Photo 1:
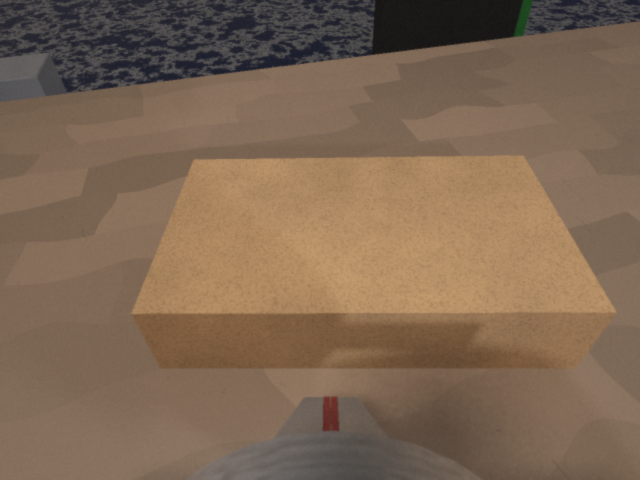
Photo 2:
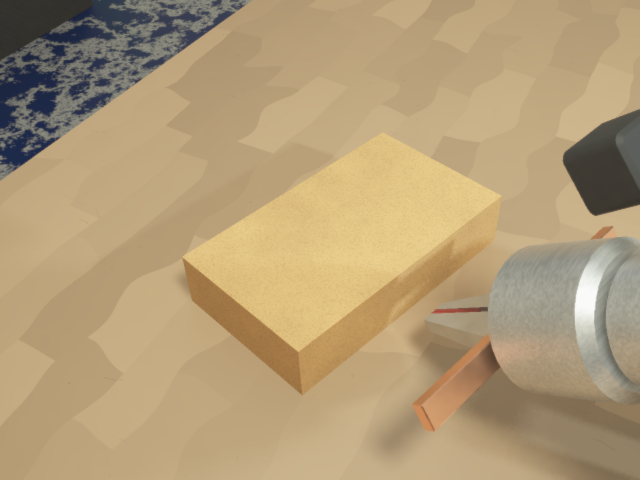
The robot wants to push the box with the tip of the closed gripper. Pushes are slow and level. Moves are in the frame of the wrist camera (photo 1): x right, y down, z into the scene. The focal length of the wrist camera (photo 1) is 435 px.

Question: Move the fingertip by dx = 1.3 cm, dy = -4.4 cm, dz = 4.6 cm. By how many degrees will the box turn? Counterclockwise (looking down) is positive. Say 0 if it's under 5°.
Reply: 0

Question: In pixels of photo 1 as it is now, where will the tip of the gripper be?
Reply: (363, 244)

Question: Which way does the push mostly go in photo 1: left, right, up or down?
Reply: up
